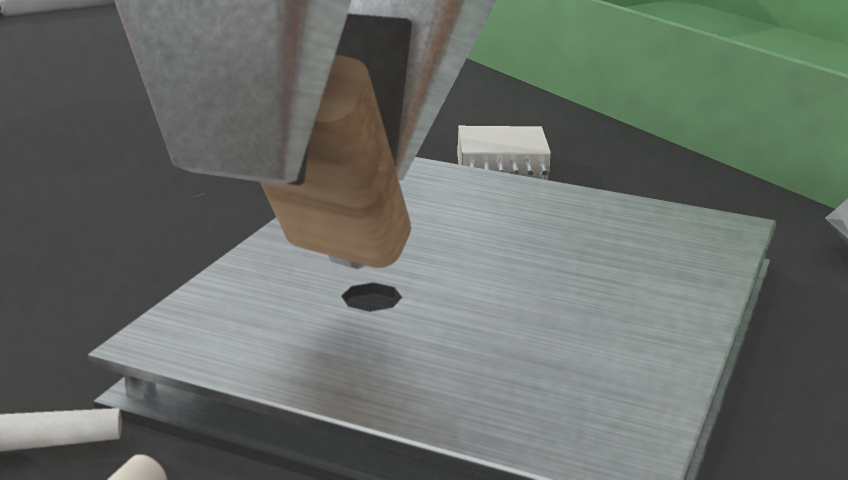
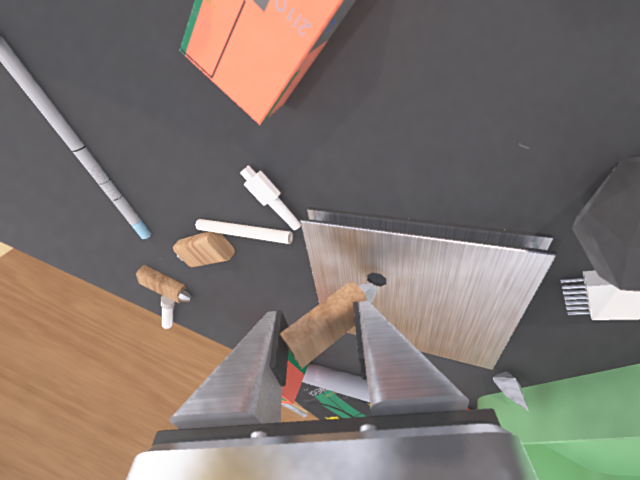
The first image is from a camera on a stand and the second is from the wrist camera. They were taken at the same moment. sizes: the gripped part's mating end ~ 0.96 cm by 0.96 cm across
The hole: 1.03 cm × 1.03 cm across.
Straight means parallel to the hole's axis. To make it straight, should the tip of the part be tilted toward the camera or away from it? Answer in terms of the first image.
The tip should be tilted 33° toward the camera.
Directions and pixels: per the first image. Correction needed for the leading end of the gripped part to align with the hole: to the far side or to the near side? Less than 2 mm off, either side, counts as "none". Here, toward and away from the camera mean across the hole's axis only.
none
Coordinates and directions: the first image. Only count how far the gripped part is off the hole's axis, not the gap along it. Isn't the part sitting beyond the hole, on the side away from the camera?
Yes
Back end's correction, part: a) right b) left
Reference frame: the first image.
a
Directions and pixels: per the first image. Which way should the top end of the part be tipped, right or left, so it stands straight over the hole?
It should be tipped right.
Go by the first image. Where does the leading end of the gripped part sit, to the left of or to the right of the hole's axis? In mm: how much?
Left, 2 mm
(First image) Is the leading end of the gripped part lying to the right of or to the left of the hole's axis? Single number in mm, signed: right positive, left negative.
-2
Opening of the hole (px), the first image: [371, 296]
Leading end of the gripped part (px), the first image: [357, 256]
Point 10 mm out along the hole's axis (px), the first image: [371, 246]
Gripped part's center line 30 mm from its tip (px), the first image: [321, 159]
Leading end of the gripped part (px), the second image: [373, 287]
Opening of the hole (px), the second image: [376, 279]
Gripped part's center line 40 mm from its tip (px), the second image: [308, 338]
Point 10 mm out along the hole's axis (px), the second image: [372, 294]
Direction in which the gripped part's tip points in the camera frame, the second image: [0.79, -0.53, 0.31]
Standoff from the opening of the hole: 7 mm
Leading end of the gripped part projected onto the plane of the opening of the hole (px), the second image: [376, 276]
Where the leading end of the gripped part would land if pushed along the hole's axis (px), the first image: [358, 293]
